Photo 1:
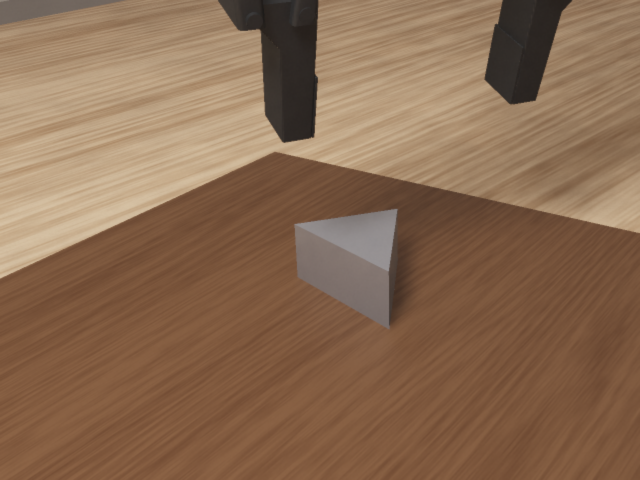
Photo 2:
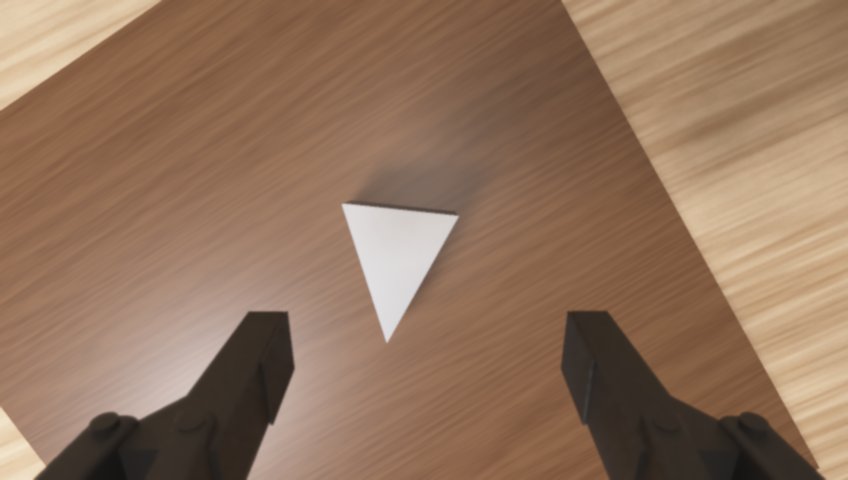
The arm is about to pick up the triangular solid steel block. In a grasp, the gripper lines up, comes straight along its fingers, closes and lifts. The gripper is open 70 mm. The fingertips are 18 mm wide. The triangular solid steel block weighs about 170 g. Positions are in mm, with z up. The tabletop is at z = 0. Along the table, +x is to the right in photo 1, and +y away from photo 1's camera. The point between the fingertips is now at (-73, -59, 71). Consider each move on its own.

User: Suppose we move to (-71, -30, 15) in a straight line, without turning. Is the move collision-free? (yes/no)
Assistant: no

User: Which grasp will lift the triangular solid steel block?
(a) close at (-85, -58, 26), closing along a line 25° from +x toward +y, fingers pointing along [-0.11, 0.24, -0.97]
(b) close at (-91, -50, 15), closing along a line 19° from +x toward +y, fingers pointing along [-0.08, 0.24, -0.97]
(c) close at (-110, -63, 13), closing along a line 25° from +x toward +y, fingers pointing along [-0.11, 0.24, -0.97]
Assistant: (b)

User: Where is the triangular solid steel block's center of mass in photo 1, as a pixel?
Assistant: (360, 260)
